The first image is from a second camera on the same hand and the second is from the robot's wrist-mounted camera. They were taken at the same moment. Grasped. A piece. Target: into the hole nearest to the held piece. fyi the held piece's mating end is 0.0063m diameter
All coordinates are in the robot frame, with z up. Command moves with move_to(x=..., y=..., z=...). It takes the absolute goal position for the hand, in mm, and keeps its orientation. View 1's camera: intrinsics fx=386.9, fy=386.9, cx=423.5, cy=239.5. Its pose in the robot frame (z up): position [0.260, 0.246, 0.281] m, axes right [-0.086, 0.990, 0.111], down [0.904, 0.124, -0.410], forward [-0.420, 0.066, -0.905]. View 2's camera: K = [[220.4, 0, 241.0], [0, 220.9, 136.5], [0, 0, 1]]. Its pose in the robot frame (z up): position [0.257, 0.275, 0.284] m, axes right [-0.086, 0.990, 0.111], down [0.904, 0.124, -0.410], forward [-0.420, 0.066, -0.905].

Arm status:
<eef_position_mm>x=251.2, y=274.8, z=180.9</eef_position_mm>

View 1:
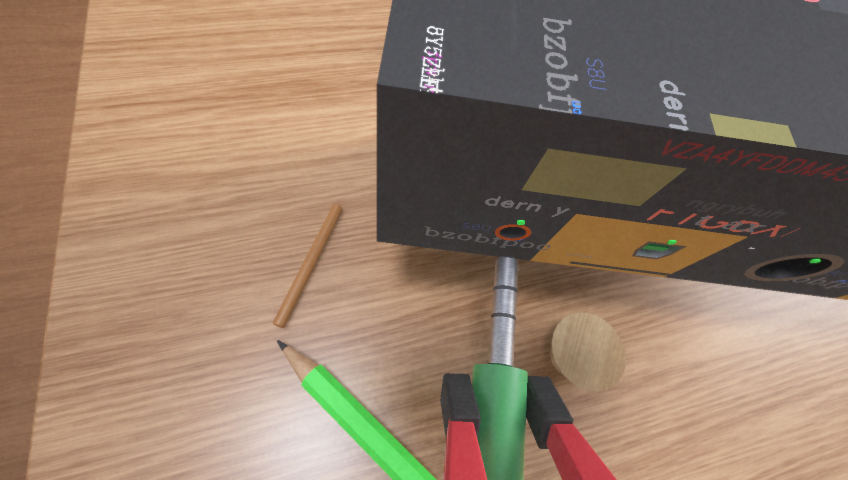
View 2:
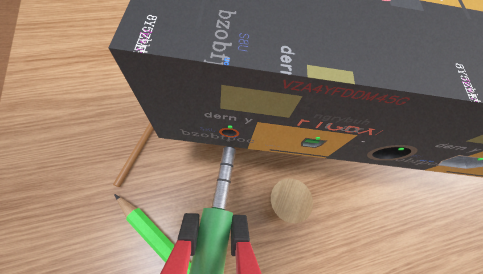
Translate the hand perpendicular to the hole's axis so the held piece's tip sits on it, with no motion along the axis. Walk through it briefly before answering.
Now at x=251.2, y=274.8, z=180.9
Move by x=0.0, y=-1.4, z=9.2
x: 251.2 + 0.0 = 251.2
y: 274.8 - 1.4 = 273.4
z: 180.9 + 9.2 = 190.1
So: move_to(x=251.2, y=273.4, z=190.1)
